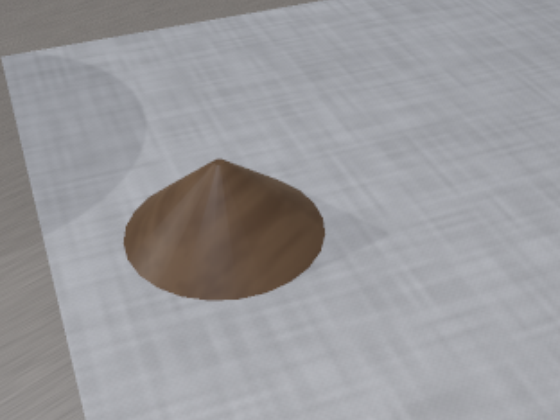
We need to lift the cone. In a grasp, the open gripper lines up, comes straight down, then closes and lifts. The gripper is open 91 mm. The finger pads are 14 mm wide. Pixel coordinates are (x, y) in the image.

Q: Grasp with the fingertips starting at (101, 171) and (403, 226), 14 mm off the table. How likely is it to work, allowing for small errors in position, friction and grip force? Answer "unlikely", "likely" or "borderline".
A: unlikely
